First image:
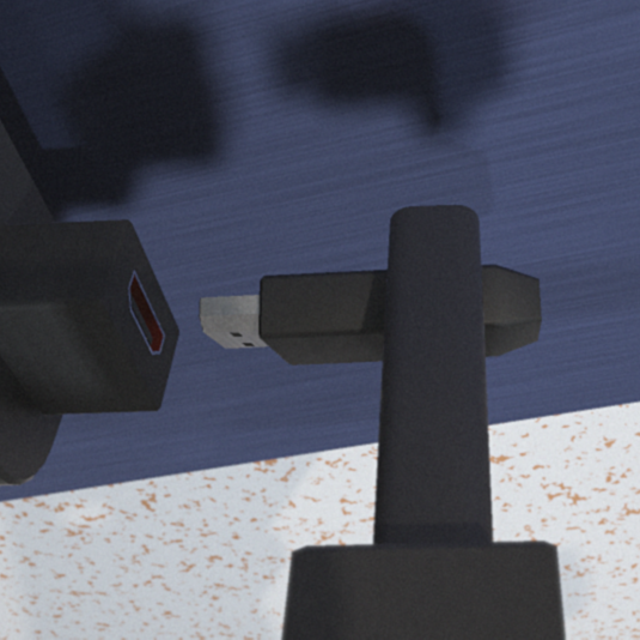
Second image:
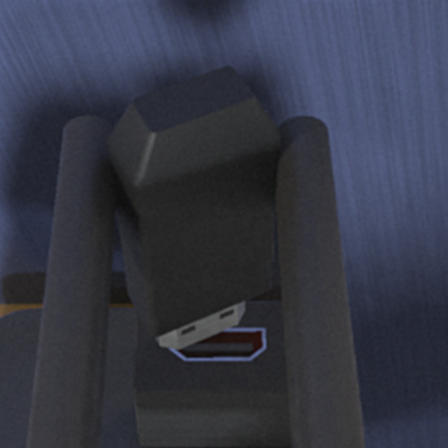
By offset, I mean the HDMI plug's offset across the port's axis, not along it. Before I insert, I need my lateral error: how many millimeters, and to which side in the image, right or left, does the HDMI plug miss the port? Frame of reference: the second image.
2.4 mm, left

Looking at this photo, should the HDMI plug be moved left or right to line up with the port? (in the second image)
It should be moved right.

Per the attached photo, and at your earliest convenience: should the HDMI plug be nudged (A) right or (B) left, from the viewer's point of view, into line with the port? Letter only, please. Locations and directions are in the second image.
A

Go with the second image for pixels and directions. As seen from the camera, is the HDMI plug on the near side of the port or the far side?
near

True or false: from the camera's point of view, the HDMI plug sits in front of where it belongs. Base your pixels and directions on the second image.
True

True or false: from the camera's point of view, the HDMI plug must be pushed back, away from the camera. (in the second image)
True

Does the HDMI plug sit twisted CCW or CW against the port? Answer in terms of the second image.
It sits twisted 26° CCW.
